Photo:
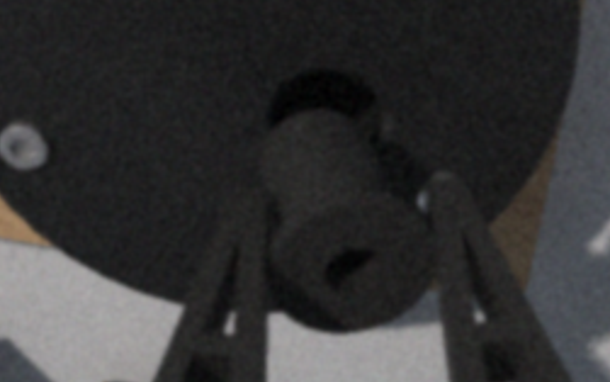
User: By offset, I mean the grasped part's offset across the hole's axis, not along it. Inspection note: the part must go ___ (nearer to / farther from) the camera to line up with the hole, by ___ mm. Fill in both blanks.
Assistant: Nearer to, 1.4 mm
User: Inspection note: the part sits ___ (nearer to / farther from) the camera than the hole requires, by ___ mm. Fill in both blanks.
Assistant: Farther from, 1.4 mm
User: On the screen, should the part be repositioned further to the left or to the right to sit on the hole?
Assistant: It should be repositioned further to the right.
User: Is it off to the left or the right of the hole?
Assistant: left
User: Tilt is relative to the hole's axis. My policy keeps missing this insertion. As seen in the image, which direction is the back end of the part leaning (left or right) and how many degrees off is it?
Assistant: Right, 10 degrees
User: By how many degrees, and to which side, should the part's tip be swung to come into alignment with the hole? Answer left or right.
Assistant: 10 degrees, right
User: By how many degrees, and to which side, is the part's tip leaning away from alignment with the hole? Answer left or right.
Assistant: 10 degrees, left
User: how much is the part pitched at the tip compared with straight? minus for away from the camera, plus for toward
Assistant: +6°
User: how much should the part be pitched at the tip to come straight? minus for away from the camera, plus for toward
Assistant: -6°
